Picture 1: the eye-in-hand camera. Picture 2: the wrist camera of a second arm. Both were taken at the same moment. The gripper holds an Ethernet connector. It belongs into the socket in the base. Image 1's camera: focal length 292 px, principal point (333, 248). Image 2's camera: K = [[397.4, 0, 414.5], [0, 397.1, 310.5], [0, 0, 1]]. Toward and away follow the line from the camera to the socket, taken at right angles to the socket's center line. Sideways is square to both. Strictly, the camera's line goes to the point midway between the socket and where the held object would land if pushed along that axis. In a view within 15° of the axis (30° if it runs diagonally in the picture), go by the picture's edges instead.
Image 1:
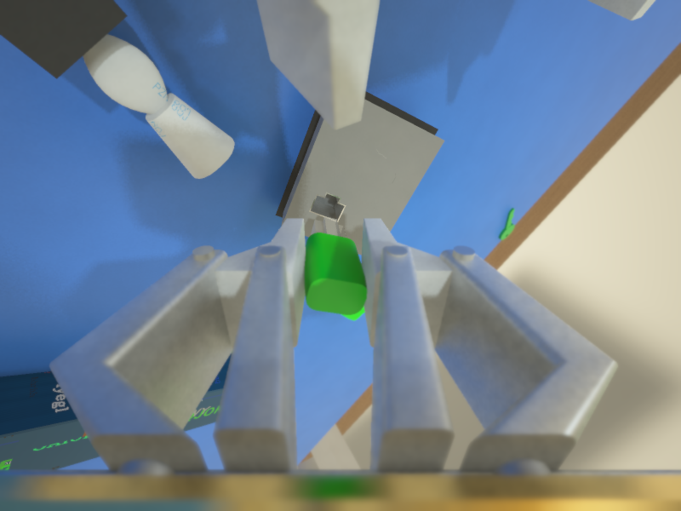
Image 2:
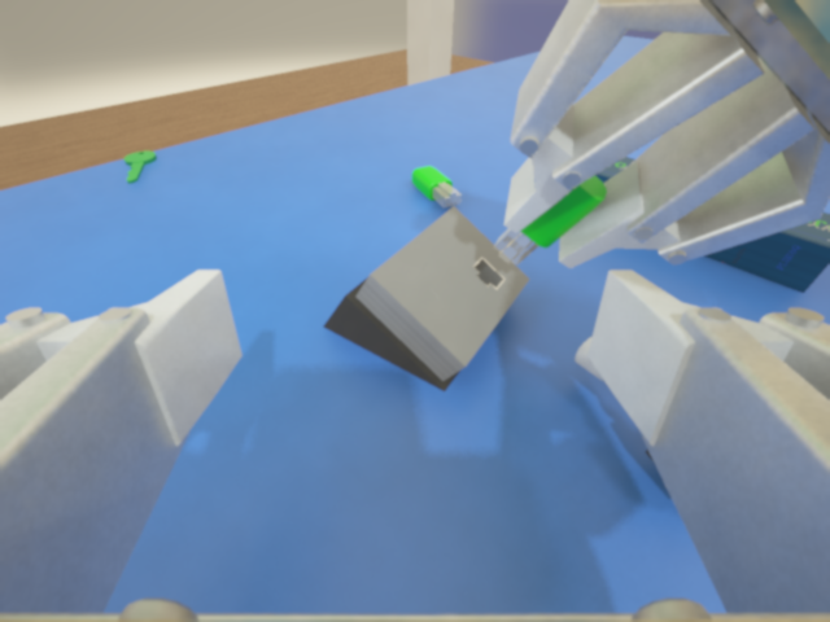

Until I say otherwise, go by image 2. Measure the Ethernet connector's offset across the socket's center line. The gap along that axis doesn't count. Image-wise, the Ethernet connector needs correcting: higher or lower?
Lower
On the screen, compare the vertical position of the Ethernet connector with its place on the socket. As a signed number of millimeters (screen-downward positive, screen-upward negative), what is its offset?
-1.3 mm
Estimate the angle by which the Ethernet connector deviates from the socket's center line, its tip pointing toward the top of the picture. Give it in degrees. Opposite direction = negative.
0.0
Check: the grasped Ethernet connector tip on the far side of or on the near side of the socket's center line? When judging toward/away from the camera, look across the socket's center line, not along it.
far side
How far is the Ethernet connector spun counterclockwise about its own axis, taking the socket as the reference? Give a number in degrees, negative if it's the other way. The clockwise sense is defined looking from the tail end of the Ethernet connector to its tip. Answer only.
8.6
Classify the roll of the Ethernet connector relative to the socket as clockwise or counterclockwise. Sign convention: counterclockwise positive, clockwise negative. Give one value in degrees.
8.6
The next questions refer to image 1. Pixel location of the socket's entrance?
(327, 208)
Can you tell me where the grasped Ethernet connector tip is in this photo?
(326, 229)
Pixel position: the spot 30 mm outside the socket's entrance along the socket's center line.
(334, 244)
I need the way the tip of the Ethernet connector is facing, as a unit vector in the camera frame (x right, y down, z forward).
[-0.09, -0.51, 0.85]
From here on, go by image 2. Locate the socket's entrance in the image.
(489, 273)
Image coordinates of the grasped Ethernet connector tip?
(507, 252)
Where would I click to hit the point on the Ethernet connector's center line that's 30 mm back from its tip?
(561, 201)
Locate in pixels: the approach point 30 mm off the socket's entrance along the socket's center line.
(538, 228)
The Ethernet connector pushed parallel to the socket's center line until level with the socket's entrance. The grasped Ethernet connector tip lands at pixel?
(492, 265)
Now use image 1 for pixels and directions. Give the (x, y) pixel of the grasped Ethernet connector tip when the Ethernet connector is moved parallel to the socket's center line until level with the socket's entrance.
(325, 218)
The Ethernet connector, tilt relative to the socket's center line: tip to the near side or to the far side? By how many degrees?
0.0°
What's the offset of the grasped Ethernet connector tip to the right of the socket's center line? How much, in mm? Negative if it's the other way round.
-1.7
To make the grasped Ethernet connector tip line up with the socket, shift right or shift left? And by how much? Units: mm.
right, 1.7 mm
